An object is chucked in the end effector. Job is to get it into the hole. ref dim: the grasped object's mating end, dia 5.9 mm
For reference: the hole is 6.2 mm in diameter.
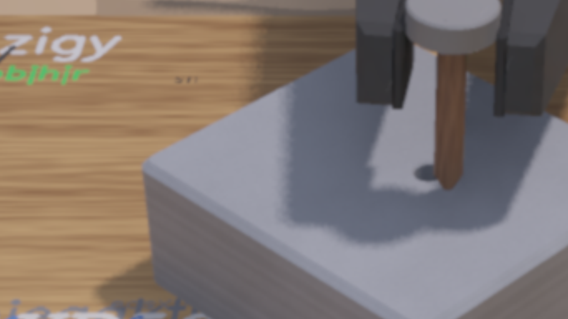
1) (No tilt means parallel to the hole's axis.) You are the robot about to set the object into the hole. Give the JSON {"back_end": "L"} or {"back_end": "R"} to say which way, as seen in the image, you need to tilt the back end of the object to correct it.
{"back_end": "L"}
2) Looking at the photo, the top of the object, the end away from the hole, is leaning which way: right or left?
right
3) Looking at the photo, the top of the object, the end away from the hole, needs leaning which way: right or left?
left
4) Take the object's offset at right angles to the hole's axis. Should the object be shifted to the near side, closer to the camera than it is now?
No
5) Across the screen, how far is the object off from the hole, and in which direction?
3.6 mm to the right
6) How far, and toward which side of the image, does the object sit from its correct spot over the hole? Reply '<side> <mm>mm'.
right 3.6mm
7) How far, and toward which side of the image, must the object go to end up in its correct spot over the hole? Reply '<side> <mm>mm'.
left 3.6mm
